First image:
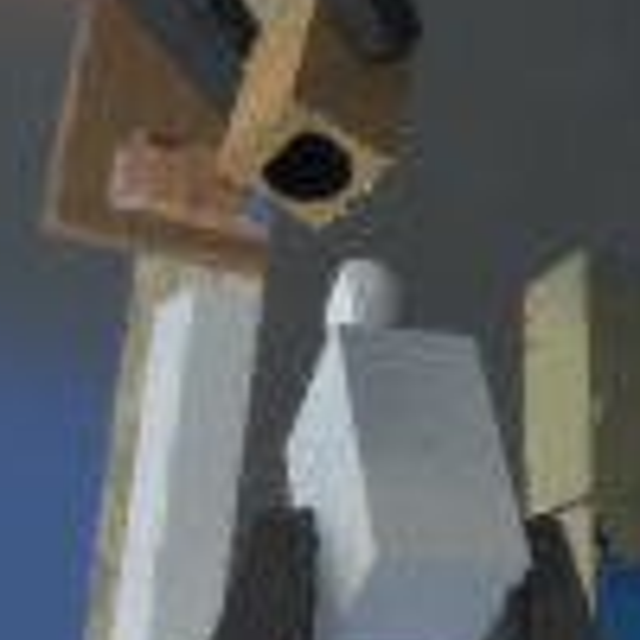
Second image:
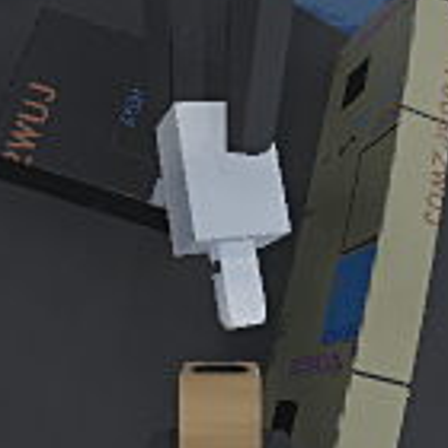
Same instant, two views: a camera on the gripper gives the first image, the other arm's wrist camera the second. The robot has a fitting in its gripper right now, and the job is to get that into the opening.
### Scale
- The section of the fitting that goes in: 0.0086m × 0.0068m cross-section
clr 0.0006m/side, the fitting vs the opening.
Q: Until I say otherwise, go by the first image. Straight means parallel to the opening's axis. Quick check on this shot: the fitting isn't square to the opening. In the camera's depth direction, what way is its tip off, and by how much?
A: Away from the camera, 3°

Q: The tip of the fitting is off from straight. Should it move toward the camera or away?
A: toward

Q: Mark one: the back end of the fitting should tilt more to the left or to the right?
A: left

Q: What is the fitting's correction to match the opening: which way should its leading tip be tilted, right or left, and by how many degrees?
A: Right, 14 degrees

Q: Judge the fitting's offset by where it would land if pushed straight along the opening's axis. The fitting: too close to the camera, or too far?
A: Too far

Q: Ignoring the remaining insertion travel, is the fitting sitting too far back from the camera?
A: Yes.

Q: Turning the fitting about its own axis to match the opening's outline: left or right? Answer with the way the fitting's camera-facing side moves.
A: Right

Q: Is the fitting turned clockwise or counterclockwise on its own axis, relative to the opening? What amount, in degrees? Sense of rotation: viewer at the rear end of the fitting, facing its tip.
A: Counterclockwise, 21 deg

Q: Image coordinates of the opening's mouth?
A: (304, 166)

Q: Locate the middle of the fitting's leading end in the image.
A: (356, 282)

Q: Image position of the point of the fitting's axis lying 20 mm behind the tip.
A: (383, 430)

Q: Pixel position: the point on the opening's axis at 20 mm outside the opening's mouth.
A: (273, 306)

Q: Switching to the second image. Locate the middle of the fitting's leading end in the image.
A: (244, 325)

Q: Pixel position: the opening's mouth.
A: (219, 369)

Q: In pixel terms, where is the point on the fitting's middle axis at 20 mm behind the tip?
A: (227, 220)

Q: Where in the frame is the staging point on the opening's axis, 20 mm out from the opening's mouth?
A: (219, 252)

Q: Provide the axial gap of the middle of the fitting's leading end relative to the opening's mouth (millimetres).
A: 6.0 mm

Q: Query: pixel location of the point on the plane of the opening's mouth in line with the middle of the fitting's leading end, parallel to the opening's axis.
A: (244, 357)

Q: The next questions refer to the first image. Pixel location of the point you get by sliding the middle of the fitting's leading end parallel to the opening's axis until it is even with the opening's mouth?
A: (362, 243)
